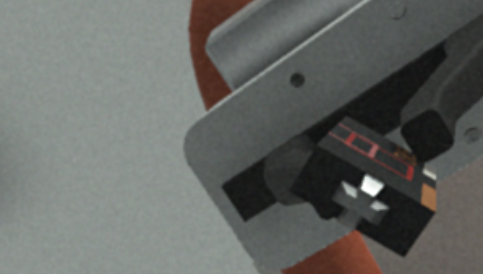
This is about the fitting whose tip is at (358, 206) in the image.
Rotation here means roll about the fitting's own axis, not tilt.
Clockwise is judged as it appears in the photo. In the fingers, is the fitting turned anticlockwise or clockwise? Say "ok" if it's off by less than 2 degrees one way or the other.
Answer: Anticlockwise
